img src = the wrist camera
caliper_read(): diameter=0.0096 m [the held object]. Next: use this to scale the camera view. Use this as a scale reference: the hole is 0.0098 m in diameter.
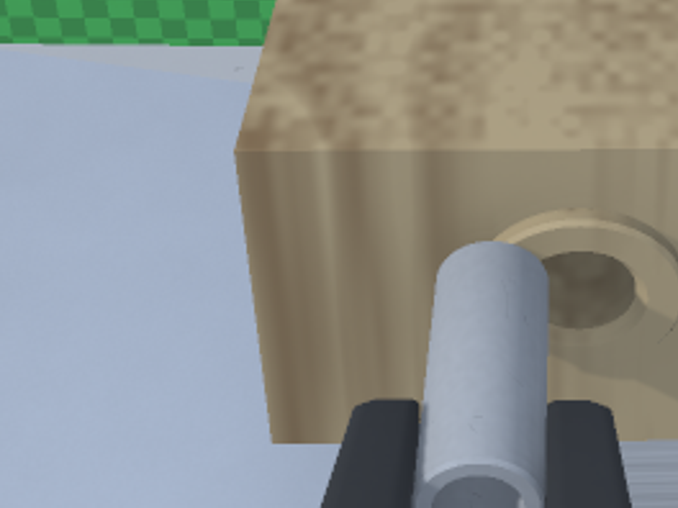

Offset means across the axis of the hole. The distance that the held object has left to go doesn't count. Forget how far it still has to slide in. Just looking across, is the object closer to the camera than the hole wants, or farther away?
closer
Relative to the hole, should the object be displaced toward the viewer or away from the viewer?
Away from the viewer
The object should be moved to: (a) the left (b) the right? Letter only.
b
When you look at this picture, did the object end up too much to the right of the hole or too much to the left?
left
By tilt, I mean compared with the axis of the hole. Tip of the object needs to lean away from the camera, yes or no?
No
